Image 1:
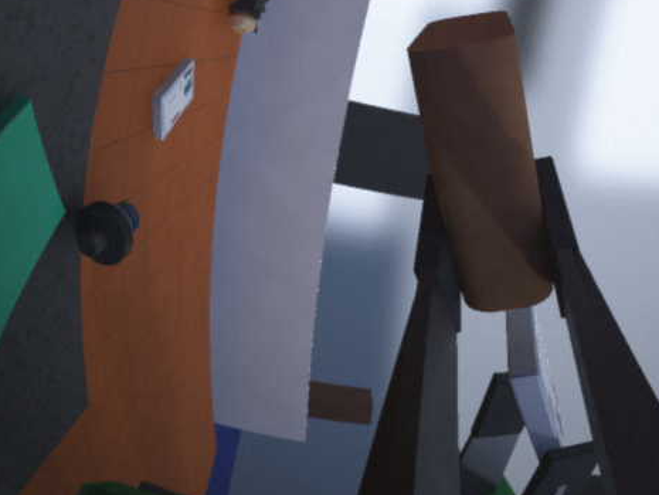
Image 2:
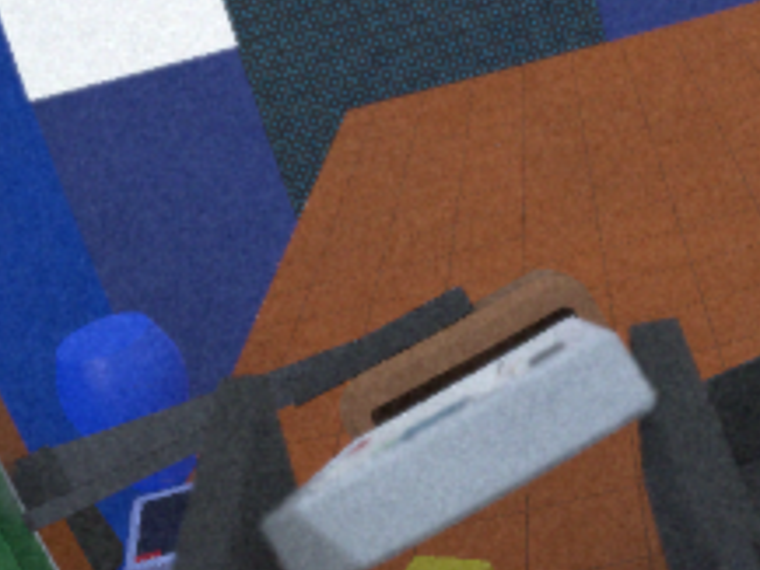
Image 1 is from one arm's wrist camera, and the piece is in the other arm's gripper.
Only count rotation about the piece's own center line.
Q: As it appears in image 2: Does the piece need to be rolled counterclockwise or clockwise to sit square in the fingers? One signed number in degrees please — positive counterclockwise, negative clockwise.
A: -22.5
